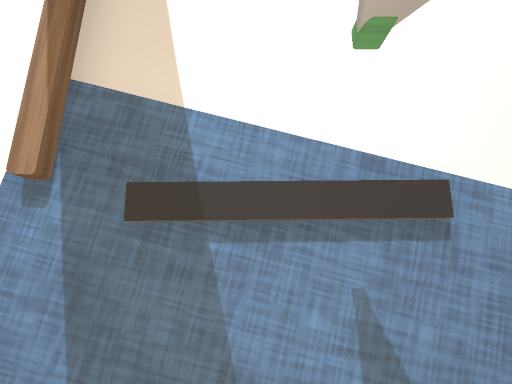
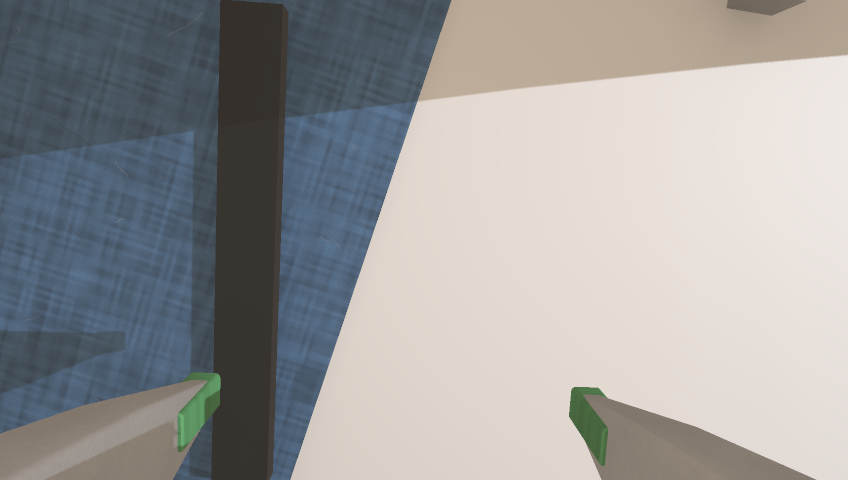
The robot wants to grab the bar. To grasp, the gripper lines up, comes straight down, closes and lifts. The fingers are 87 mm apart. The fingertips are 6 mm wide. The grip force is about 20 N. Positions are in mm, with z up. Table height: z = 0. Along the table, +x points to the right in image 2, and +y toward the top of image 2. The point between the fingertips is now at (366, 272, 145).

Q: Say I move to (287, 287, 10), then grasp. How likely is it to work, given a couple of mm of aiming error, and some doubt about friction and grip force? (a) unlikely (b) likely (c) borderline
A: c

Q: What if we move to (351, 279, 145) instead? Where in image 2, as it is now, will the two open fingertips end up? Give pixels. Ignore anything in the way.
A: (159, 360) and (512, 374)

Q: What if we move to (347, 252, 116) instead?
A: (193, 414) and (477, 423)
